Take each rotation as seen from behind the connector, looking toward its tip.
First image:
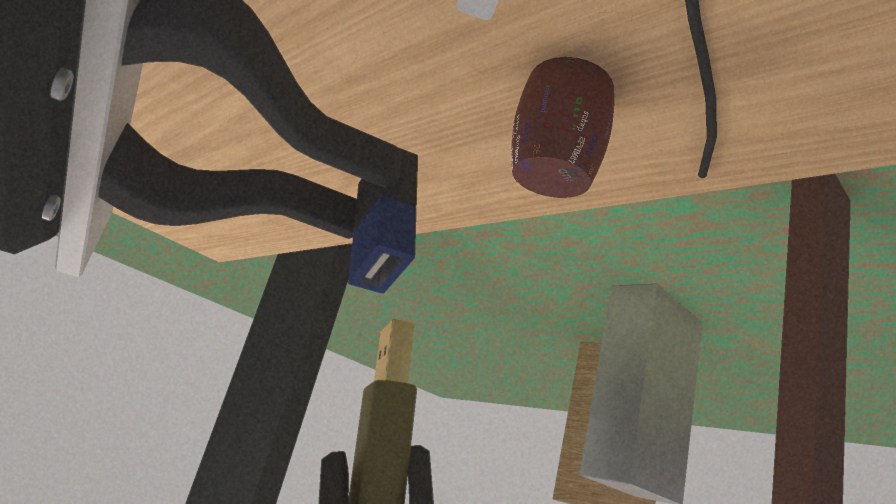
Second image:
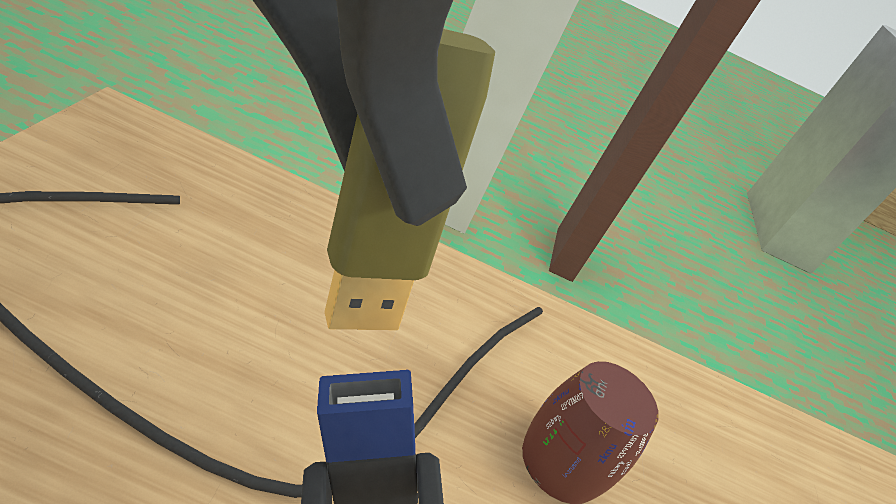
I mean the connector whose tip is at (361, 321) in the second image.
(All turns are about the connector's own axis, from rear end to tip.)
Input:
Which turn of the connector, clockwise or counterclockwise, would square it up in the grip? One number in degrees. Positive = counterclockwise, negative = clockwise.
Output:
+14
